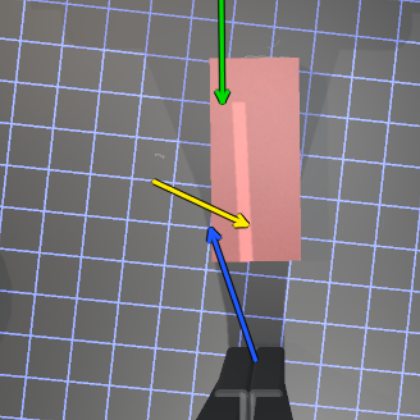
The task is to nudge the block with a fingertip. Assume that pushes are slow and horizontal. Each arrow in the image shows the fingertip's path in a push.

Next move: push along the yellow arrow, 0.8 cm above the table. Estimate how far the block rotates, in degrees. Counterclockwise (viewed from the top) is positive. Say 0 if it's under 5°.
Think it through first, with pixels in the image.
The push goes from (154, 181) to (246, 224).
In the image, it goes mostly right.
The center of mass is at (257, 156).
The push's line passes below the center of mass.
Pushing right, below the center of mass, turns it counterclockwise.
Answer: 32
